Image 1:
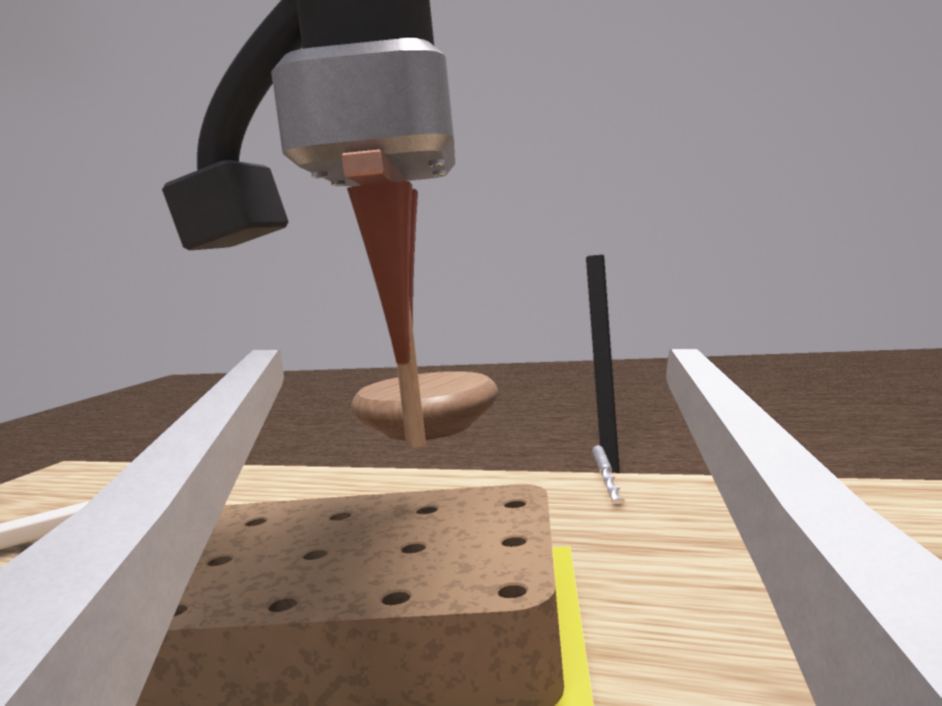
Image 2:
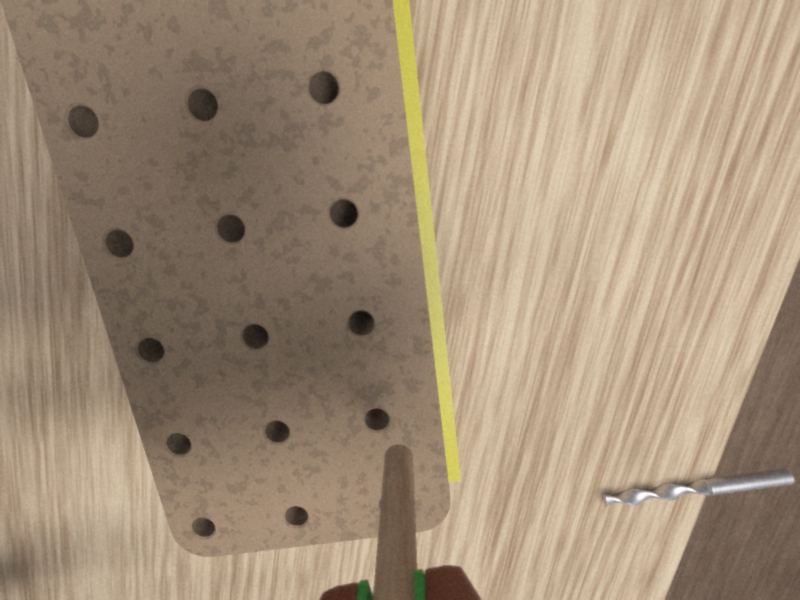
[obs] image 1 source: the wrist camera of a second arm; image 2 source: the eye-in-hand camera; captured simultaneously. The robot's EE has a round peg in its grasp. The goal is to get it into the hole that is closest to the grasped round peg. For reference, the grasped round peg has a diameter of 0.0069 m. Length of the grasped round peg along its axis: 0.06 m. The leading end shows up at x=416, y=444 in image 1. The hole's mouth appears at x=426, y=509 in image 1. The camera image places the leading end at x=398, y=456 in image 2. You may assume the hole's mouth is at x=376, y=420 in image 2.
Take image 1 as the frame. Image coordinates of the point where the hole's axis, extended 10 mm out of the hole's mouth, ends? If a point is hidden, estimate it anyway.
x=423, y=482
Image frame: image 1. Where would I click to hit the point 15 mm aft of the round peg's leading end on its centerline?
x=411, y=403
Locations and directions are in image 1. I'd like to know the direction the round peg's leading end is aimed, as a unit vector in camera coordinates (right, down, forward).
[0.10, 0.98, 0.18]
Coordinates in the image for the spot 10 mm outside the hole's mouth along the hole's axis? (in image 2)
x=374, y=440
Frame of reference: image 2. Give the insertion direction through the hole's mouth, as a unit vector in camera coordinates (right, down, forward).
[-0.01, -0.21, 0.98]
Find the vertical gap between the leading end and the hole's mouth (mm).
22
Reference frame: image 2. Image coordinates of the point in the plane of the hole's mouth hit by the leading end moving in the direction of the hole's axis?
x=398, y=410
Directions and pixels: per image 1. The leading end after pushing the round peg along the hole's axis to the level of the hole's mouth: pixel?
x=422, y=502
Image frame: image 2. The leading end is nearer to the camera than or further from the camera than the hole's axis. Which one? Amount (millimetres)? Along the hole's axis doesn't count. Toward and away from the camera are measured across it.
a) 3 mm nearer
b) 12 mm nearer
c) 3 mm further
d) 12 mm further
a
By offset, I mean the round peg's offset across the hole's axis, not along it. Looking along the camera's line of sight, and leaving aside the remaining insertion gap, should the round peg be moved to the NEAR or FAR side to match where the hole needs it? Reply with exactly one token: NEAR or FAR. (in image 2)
FAR
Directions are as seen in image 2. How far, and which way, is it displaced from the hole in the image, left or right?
6 mm right
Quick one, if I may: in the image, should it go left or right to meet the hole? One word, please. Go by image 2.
left
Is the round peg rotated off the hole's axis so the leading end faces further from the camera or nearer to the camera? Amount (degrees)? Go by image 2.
1° nearer
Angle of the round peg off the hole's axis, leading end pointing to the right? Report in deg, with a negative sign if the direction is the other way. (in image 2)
1
